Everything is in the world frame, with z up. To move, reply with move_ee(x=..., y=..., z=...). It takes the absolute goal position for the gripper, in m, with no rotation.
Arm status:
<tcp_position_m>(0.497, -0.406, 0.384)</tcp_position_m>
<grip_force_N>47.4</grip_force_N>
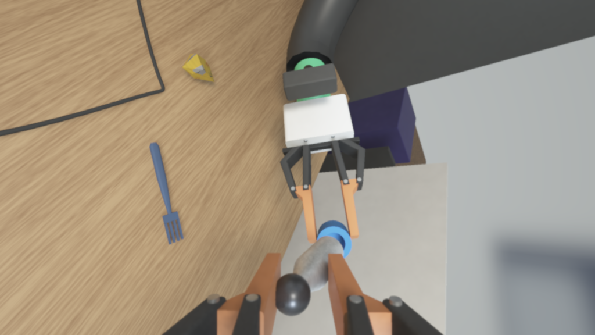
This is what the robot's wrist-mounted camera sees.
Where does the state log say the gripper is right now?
(0.497, -0.406, 0.384)
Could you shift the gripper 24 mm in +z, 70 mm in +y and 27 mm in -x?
move_ee(x=0.470, y=-0.336, z=0.408)
